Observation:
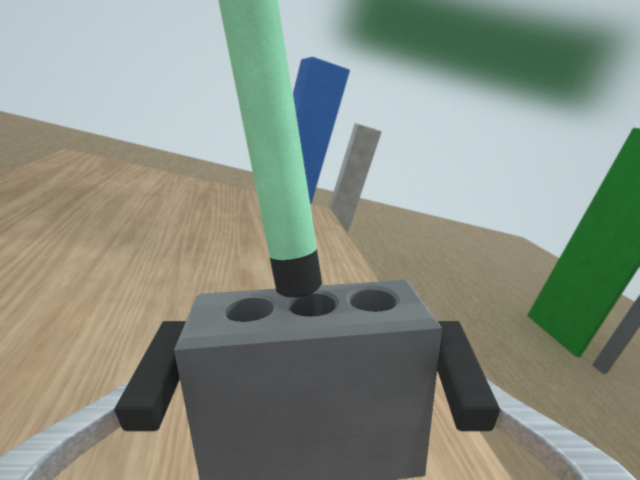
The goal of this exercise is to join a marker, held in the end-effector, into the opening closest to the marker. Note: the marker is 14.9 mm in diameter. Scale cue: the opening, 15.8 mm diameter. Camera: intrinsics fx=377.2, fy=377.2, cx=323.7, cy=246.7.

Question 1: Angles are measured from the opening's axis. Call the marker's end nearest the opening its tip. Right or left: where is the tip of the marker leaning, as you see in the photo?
right

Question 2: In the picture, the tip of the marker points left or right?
right

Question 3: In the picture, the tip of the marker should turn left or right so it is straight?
left

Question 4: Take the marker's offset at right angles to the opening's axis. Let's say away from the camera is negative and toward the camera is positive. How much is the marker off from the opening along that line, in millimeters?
+1 mm

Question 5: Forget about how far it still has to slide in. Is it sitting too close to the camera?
Yes

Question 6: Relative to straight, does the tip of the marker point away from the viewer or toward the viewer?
toward

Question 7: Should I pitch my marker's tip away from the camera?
Yes.

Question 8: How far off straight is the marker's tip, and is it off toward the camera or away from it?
4°, toward the camera

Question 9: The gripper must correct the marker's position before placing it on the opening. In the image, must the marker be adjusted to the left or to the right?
To the right

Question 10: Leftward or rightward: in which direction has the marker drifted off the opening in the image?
Leftward

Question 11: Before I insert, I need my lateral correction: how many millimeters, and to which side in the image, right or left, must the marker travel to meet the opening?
4 mm, right
